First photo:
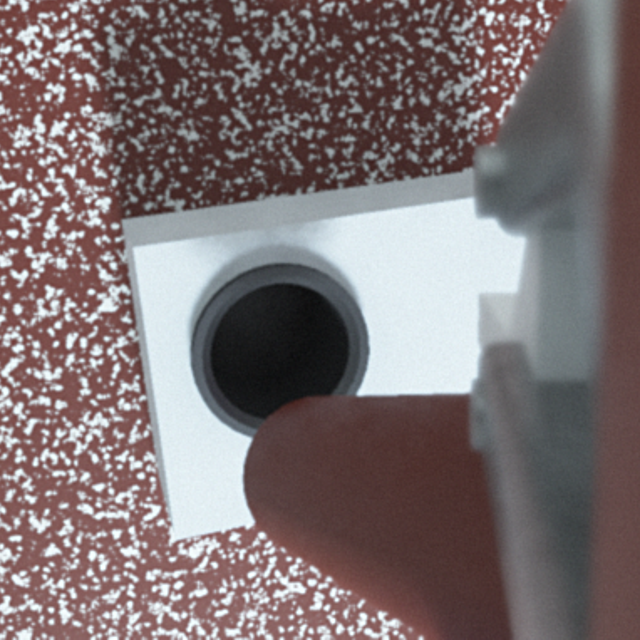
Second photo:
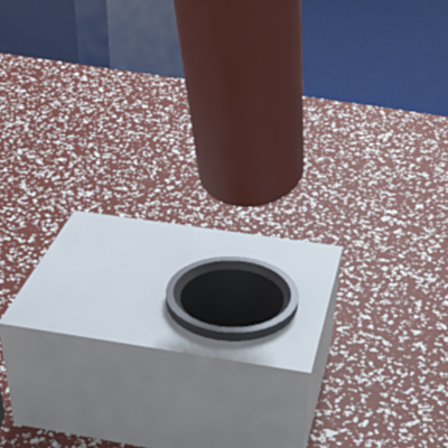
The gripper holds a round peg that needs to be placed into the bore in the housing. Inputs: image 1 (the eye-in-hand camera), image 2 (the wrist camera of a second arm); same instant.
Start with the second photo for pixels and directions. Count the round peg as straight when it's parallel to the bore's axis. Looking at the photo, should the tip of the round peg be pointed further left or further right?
It should be pointed further left.
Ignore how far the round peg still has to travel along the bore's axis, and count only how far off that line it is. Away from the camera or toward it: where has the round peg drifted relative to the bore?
Away from it
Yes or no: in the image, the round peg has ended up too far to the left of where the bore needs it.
No
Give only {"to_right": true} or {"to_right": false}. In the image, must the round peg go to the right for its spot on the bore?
{"to_right": false}
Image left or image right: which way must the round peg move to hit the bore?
Image left
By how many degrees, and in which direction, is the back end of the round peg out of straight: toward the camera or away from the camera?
16.7°, toward the camera
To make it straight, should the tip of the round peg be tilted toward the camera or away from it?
The tip should be tilted 16.7° toward the camera.
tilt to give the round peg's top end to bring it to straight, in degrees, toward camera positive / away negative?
-16.7°
